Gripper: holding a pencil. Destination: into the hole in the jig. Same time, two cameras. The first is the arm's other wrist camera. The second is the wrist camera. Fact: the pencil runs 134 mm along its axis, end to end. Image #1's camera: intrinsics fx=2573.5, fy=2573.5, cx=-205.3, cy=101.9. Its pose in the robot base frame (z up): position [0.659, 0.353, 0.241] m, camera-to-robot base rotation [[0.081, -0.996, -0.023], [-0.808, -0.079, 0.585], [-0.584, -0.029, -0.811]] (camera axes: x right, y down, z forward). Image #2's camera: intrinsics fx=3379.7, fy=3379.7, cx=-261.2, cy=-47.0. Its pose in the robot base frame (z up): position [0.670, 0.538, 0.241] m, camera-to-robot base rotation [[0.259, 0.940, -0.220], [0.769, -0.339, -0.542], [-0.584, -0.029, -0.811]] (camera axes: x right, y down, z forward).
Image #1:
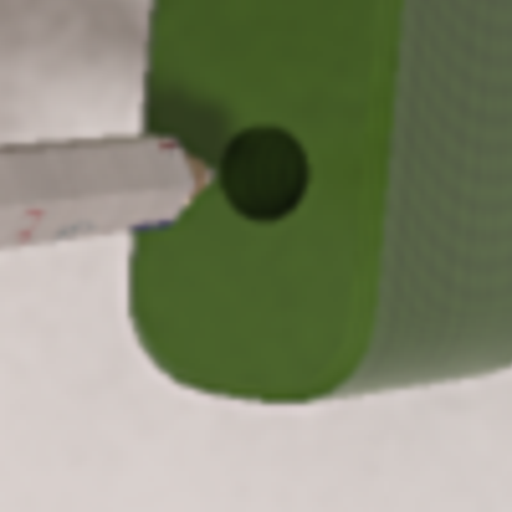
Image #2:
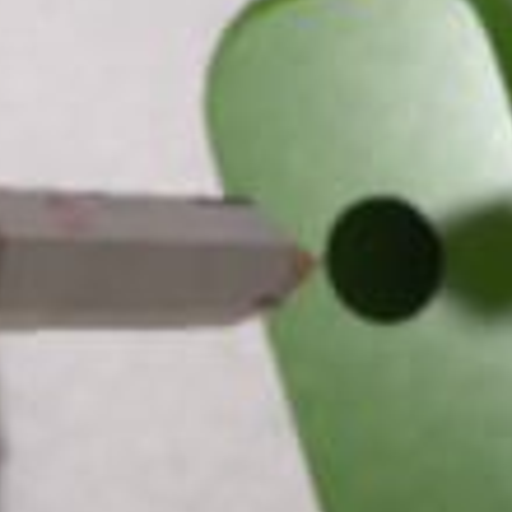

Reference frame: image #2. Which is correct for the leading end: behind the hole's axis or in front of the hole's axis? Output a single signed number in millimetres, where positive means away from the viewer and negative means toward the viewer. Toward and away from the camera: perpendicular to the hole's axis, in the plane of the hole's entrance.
-0.1
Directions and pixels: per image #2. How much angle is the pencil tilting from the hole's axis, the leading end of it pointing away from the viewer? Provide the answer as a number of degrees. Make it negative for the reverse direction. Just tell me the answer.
-1
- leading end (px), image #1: [209, 173]
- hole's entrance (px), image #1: [263, 173]
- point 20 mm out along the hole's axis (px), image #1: [150, 171]
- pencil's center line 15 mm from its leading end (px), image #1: [118, 183]
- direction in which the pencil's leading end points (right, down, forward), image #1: [0.59, -0.03, 0.81]
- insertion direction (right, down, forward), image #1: [0.58, 0.03, 0.81]
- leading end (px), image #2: [314, 265]
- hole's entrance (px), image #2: [383, 259]
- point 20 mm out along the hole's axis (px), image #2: [236, 275]
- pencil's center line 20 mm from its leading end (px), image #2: [150, 262]
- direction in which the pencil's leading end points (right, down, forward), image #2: [0.60, 0.08, 0.80]
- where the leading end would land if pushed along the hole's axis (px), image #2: [384, 257]
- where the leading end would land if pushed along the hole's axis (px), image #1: [262, 174]
